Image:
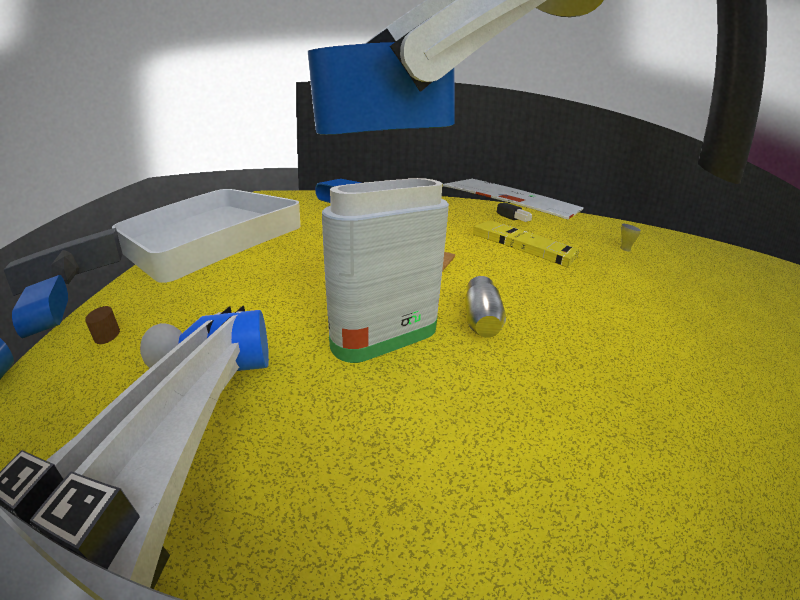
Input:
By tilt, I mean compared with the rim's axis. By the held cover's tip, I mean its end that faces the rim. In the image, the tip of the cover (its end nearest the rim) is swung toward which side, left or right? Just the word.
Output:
right
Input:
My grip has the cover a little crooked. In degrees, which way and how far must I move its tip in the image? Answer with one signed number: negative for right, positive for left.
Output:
4°
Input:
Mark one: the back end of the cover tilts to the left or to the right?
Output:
left
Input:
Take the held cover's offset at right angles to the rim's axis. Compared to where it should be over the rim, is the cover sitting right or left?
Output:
left
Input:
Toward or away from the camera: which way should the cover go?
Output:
Toward the camera
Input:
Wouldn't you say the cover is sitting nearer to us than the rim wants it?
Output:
No
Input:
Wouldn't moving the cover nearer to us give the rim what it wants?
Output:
Yes
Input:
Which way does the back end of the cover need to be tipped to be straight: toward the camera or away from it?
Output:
The back end needs to be tipped away from the camera.
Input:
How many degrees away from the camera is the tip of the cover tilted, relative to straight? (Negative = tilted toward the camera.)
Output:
8°
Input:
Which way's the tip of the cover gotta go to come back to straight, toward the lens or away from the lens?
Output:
Toward
